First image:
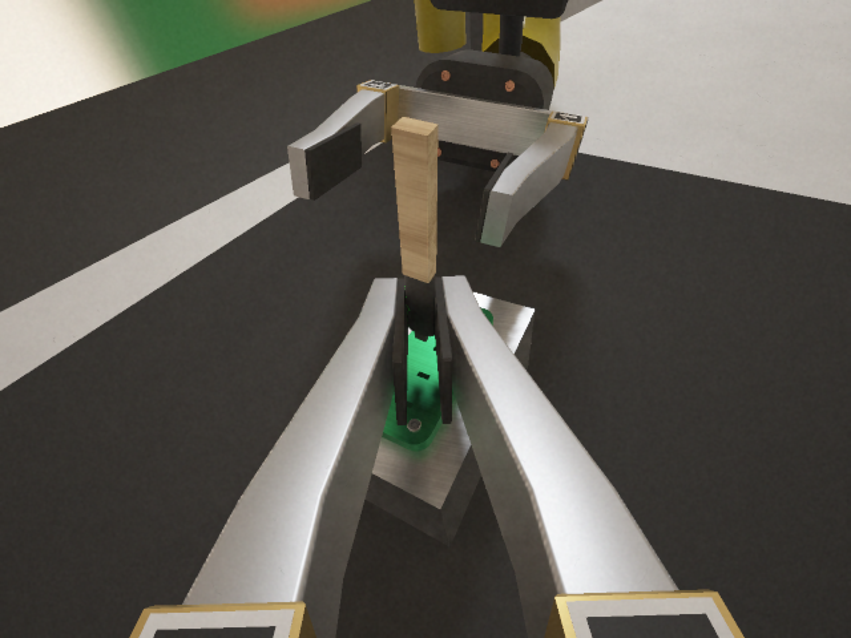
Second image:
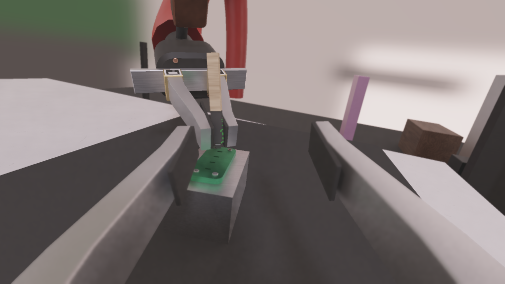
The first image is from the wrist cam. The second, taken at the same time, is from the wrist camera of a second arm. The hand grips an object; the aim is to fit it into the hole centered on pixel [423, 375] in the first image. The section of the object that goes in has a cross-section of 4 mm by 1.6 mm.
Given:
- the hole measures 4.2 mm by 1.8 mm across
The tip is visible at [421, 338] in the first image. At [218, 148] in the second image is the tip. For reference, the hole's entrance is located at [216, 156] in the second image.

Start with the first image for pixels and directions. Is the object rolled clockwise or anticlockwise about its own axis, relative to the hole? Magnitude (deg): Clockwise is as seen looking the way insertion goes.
Can't tell exactly from this view: probably between 21 degrees clockwise and 9 degrees anticlockwise. I'd look again from closer, or from another side.
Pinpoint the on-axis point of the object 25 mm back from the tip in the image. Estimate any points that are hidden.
[419, 283]
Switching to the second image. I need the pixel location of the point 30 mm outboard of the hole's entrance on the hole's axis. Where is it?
[218, 120]
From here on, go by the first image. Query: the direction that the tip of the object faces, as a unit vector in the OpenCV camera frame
[0.02, 0.64, 0.77]
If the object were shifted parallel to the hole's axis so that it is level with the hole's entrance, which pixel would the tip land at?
[425, 357]
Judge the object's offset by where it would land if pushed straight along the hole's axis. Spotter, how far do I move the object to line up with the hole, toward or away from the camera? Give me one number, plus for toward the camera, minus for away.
+6.8 mm
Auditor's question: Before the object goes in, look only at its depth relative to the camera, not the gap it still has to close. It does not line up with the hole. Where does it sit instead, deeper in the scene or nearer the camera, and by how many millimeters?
Deeper in the scene, 6.8 mm
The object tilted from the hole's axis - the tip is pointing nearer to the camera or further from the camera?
further
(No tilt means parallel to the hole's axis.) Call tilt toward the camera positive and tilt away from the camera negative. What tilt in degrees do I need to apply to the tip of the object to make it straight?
+5°
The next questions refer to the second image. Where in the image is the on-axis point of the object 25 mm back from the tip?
[216, 115]
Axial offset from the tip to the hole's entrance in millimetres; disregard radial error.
10.2 mm
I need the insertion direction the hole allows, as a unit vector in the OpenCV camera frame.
[-0.11, 0.94, 0.34]
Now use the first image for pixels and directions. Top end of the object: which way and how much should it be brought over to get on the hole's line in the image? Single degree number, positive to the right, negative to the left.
-5°
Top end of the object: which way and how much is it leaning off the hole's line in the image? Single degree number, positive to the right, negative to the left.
5°
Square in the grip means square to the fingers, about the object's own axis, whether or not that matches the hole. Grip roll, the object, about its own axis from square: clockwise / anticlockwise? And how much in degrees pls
Unclear from this view: probably between 47 degrees clockwise and 17 degrees clockwise. A closer look or another angle would help.
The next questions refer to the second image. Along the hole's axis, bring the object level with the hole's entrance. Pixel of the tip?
[217, 160]
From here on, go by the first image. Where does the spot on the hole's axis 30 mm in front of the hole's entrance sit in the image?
[410, 311]
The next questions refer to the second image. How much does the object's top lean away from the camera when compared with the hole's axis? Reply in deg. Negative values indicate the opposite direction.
2
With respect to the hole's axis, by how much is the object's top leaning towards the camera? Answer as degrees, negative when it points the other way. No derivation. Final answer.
-2
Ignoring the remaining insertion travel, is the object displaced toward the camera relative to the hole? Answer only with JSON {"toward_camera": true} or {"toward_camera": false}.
{"toward_camera": true}
